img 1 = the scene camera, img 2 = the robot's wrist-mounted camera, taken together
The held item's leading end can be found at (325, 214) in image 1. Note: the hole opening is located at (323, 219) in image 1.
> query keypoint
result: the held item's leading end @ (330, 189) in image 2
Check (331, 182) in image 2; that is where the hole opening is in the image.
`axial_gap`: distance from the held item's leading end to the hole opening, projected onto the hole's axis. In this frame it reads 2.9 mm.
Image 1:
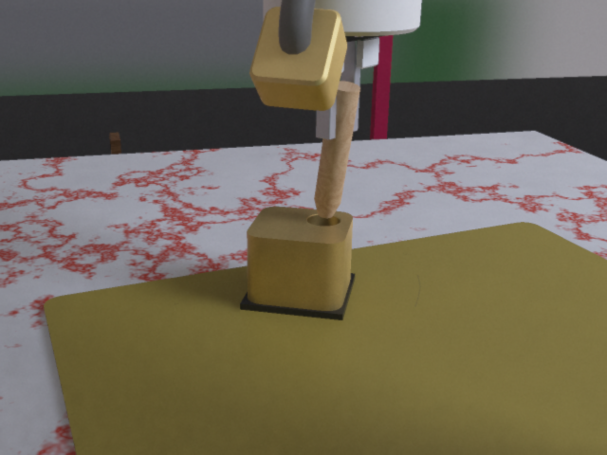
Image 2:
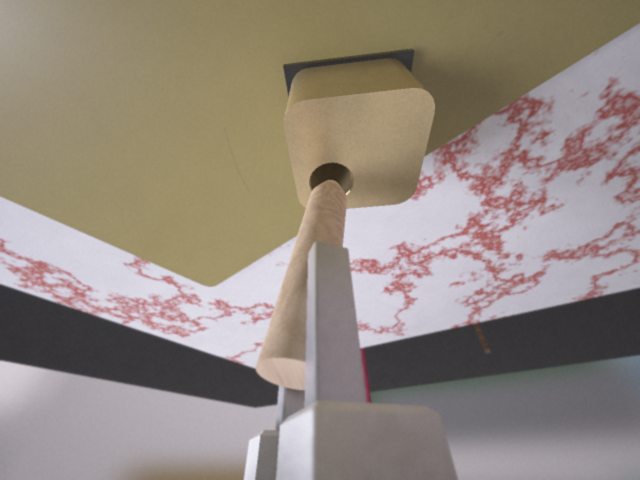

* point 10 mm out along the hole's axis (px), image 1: (324, 203)
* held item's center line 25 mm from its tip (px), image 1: (331, 176)
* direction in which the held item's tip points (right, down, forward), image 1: [-0.13, 0.85, 0.51]
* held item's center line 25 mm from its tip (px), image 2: (323, 222)
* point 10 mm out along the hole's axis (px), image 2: (332, 196)
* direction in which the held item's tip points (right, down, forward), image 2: [0.13, -0.65, 0.75]
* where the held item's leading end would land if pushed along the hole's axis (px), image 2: (330, 185)
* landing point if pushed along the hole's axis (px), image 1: (325, 218)
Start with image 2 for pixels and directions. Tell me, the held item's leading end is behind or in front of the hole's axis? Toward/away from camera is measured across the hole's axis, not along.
behind
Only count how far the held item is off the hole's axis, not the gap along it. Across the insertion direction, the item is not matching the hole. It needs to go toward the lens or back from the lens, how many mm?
Toward the lens, 1.5 mm.
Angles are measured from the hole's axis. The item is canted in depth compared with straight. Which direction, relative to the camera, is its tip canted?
Away from the camera
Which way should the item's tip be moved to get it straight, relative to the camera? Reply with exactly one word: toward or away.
toward
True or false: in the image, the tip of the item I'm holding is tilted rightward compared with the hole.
True
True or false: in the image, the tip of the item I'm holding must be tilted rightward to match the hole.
False
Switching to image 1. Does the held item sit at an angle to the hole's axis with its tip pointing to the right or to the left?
left
